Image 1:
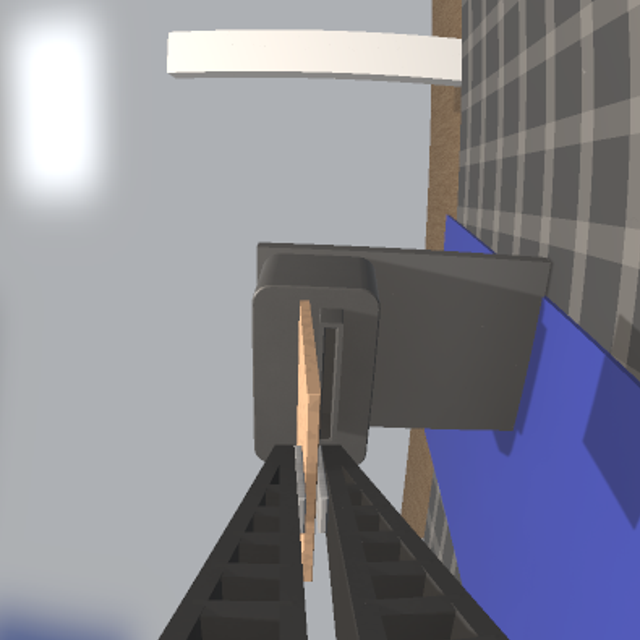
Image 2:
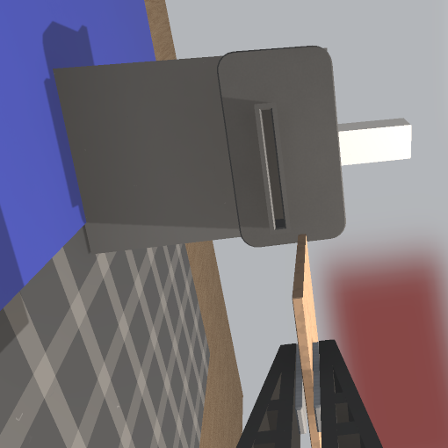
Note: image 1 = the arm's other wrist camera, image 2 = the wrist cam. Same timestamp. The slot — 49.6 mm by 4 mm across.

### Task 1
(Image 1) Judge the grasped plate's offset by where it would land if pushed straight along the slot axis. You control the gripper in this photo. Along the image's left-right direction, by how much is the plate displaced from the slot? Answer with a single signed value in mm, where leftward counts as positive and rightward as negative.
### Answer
+7.9 mm
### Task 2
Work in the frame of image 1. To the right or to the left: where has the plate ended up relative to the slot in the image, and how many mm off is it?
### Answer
To the left, 7.9 mm
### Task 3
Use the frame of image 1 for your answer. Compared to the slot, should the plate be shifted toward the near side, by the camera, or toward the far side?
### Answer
Toward the far side, 37.4 mm.
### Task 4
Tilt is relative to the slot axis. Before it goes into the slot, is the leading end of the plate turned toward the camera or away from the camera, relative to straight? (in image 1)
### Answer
away
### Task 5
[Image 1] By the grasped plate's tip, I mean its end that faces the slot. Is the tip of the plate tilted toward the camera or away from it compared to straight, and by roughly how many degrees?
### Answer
Away from the camera, 3°
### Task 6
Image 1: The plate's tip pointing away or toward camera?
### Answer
away
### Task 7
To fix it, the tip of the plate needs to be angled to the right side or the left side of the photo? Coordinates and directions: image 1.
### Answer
It needs to be angled to the right side.
